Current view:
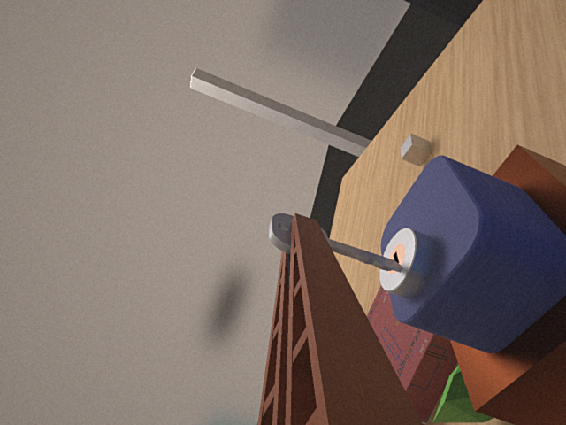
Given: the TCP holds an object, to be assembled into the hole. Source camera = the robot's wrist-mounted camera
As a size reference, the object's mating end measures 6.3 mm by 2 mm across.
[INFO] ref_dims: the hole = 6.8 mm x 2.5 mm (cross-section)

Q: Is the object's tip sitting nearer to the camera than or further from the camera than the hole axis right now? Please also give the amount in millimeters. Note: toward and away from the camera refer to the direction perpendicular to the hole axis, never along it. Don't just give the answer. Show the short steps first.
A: Tip at [401, 269], hole at [396, 258]
Gap along the axis ≈ 0.2 mm
Pushed straight in, it lands at [401, 269]
Its miss has a component of 8.6 px nearer to the camera
Scale that way ≈ 1.23 px/mm
Offset = 8.6 / 1.23 = 7.0 mm
So: nearer, 7.0 mm
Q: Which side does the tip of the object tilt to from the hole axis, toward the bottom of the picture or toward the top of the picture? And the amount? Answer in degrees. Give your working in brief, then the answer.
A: Tip at [401, 269]
30 mm back along its center line: [324, 244]
If it were straight, that would be at [324, 240]
The difference has a component of 3.6 px toward the bottom of the picture
At about 2.88 px/mm, that's 3.6 / 2.88 = 1.2 mm
Its back end leans asin(1.2 / 30) = 2° that way, so its tip points toward the top of the picture
So: up, 2°
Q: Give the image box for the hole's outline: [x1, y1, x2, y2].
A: [393, 250, 399, 267]
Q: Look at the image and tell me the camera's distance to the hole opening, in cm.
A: 14.7 cm
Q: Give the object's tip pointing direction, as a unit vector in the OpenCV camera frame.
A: [0.93, 0.31, 0.18]
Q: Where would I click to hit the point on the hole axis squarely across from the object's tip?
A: [395, 258]
